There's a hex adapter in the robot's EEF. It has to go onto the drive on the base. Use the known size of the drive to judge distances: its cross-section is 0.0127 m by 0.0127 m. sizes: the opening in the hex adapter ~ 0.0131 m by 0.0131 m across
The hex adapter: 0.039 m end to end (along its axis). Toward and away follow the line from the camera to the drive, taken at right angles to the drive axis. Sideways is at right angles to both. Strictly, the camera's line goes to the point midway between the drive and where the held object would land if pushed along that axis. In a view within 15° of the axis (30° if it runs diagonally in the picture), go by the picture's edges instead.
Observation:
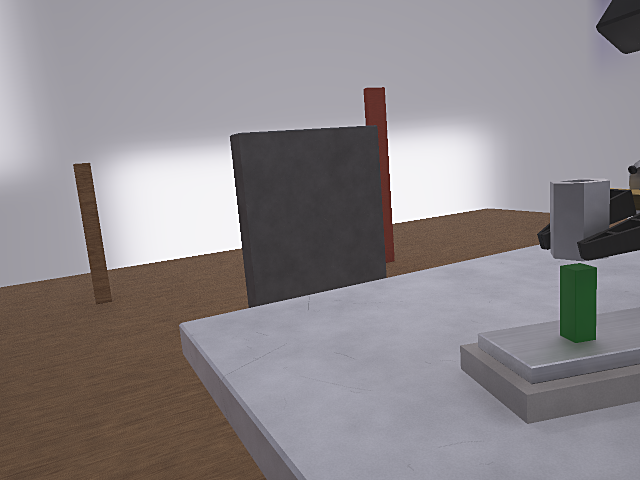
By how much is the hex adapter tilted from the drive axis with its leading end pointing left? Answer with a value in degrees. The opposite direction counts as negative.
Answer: 0
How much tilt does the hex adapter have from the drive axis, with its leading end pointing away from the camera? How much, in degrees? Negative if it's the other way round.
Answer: 0
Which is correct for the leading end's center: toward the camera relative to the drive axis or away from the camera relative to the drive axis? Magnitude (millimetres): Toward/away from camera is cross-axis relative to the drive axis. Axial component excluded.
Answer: Can't tell exactly from this view: probably between 2.0 mm toward and 8.0 mm away. I'd look again from closer, or from another side.
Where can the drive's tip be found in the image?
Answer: (578, 266)
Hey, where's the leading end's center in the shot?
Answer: (578, 255)
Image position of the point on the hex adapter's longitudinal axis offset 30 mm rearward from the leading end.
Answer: (578, 197)
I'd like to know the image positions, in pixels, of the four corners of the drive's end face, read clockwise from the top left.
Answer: (559, 265), (580, 262), (597, 267), (576, 270)
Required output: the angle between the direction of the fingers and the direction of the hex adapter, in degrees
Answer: 74°
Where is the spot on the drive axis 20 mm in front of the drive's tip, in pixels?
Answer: (578, 228)
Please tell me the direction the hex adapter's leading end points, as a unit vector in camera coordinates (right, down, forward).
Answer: [0.08, 0.98, 0.17]
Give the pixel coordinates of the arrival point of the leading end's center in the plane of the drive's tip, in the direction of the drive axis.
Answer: (578, 266)
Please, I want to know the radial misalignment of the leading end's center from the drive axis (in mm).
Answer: 0.0 mm
